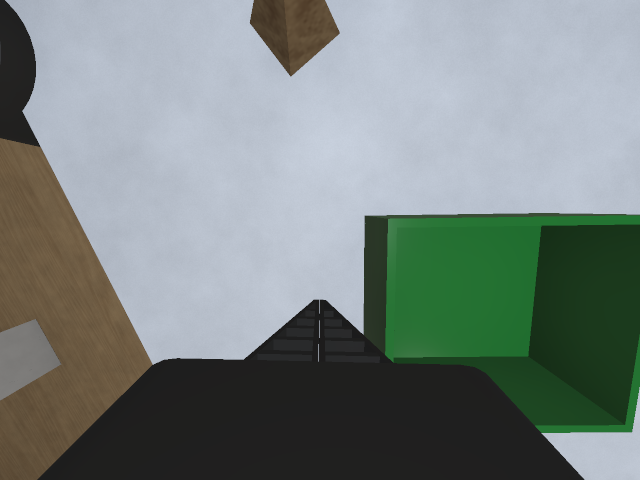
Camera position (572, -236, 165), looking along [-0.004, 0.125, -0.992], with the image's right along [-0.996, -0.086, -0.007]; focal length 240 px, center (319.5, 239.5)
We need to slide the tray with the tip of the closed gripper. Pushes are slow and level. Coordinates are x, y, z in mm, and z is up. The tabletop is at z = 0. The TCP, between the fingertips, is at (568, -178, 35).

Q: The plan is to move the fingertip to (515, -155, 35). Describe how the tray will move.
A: It slides, and turns counterclockwise by about 15° (seen from above).
